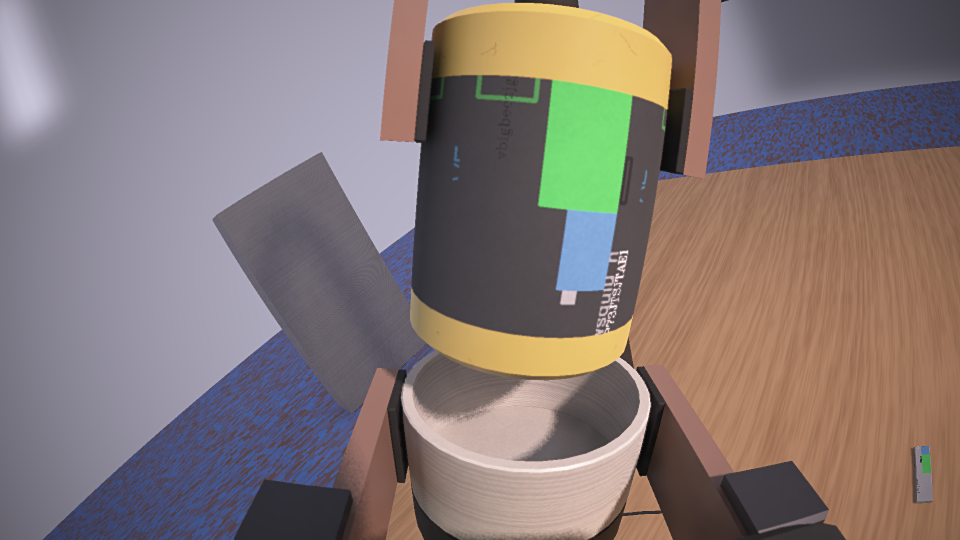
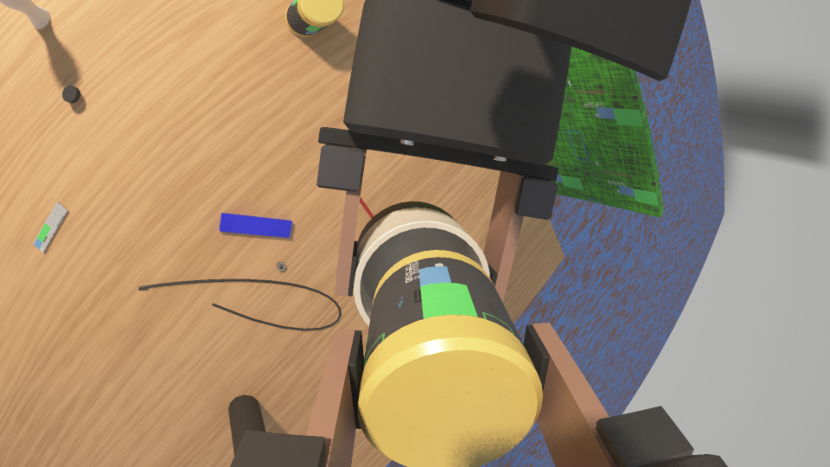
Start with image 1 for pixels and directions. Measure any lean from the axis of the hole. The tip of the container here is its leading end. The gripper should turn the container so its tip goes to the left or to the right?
So the tip goes to the right.
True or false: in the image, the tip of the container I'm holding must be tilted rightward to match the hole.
True
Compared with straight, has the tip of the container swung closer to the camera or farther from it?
closer
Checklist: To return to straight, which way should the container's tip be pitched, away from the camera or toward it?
The tip should be pitched 2° away from the camera.
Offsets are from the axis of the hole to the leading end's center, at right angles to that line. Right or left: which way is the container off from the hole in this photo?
It's off to the left.
